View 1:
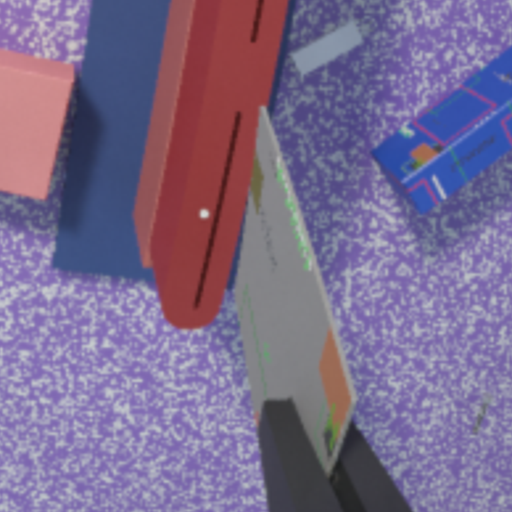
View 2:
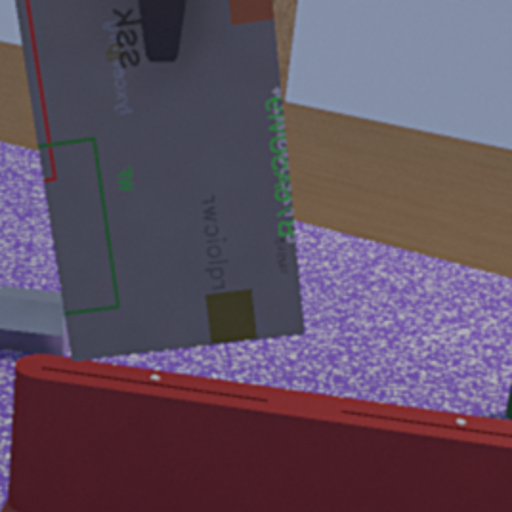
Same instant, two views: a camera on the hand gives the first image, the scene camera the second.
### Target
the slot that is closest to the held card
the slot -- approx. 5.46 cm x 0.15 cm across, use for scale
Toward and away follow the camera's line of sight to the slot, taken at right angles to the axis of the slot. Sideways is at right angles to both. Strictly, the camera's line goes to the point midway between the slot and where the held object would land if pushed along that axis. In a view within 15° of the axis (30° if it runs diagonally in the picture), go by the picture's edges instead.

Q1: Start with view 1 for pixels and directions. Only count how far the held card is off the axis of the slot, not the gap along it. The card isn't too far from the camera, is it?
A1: No, it isn't.
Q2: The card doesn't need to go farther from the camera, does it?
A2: Yes, it does.
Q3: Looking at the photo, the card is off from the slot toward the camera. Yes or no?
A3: Yes
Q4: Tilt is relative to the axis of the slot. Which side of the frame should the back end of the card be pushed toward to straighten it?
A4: Right
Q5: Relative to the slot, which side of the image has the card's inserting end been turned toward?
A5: Right
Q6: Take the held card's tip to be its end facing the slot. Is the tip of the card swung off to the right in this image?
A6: Yes.
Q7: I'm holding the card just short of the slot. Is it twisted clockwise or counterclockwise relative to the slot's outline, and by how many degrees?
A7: Counterclockwise, 8 degrees.
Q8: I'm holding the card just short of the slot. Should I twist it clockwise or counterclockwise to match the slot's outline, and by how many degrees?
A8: Clockwise, 8 degrees.
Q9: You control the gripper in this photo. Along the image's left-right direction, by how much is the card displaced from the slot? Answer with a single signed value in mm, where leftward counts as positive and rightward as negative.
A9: -7.9 mm
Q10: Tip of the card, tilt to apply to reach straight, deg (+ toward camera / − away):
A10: -10°
